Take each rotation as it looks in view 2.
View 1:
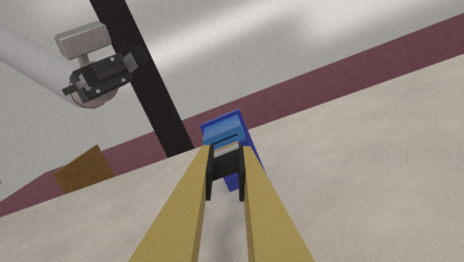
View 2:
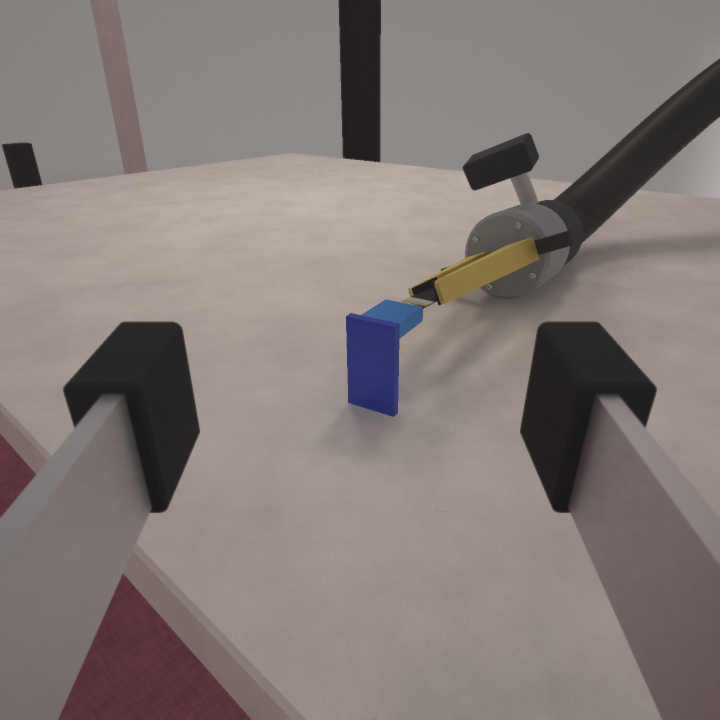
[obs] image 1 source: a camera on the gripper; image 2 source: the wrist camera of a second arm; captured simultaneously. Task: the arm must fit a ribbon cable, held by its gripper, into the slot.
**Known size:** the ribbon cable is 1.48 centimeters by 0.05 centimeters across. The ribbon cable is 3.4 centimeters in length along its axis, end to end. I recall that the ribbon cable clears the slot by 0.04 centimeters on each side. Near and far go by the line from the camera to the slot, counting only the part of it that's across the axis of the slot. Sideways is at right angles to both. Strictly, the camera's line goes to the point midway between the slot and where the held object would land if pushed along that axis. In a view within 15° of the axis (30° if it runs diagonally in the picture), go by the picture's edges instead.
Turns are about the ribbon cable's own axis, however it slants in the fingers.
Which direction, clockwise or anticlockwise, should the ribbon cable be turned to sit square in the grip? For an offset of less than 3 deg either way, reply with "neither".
Anticlockwise
